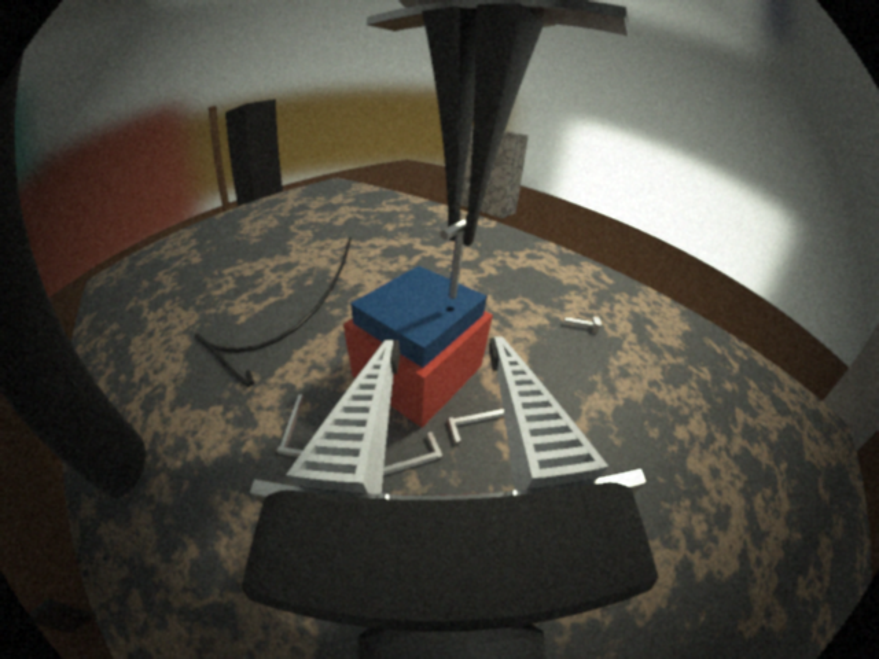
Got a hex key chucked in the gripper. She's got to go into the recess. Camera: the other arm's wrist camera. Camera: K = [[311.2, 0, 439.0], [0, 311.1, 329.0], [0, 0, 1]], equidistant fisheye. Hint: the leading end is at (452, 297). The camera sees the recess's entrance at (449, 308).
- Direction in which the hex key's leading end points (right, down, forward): [-0.08, 0.73, 0.68]
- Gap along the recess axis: 10.3 mm
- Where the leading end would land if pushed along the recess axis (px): (450, 310)
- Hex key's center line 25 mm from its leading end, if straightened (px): (455, 262)
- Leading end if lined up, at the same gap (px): (450, 295)

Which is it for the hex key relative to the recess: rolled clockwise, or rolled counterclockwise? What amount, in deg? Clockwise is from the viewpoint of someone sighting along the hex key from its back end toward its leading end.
Hard to tell from this view: somewhere between 29° clockwise and 34° counterclockwise. A closer look or another angle would help.

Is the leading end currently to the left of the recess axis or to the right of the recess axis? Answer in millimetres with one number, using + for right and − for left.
0.8

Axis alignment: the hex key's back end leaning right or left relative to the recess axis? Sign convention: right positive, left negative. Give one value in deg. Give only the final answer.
1

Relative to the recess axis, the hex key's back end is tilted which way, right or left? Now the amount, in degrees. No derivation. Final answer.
Right, 1°

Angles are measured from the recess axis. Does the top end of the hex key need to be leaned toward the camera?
No

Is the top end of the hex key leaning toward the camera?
Yes
